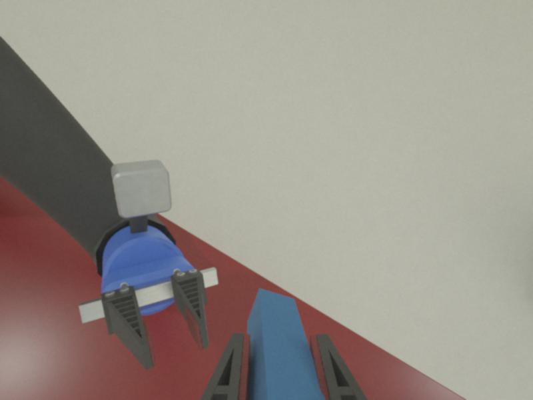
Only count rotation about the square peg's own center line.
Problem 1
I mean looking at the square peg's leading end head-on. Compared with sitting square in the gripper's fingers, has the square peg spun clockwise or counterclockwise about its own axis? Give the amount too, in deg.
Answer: counterclockwise, 18 degrees
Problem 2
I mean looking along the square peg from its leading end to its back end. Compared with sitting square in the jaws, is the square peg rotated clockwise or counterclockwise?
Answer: counterclockwise
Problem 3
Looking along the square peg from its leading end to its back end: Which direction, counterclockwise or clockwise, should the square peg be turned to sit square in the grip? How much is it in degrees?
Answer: clockwise, 18 degrees
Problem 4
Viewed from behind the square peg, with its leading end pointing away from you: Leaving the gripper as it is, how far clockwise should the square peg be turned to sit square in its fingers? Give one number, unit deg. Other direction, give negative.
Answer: -18
